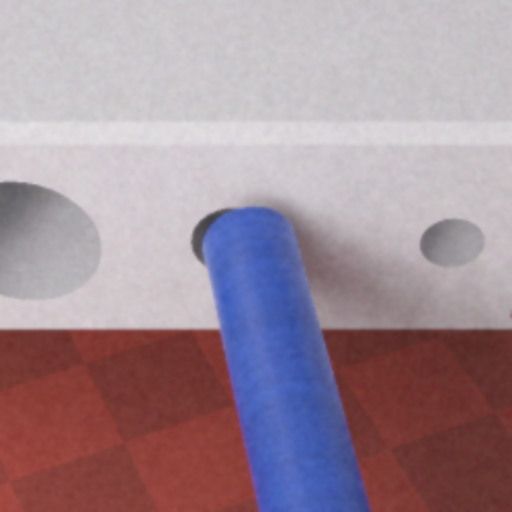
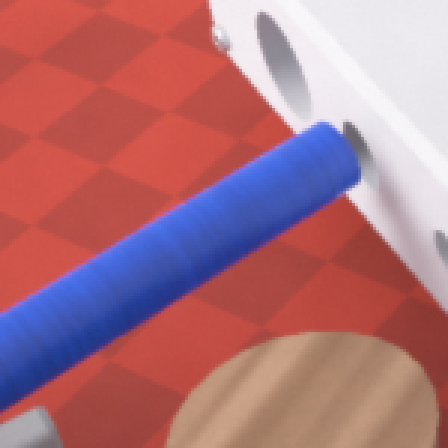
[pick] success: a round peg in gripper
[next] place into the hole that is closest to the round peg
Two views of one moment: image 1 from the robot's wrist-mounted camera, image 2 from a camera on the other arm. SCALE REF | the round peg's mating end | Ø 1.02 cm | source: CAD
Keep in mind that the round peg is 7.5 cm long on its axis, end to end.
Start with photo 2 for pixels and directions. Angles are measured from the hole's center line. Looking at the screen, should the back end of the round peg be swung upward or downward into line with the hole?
upward

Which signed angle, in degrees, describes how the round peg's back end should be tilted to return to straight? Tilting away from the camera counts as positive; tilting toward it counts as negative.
+8°

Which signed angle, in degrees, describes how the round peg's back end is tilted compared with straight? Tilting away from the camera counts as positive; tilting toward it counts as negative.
-8°

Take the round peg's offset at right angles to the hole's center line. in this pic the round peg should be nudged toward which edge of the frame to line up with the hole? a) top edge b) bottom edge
b

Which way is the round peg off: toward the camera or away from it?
Toward the camera, 3.5 mm.

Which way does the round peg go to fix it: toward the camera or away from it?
Away from the camera, 3.5 mm.

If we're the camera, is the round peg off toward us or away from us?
toward us
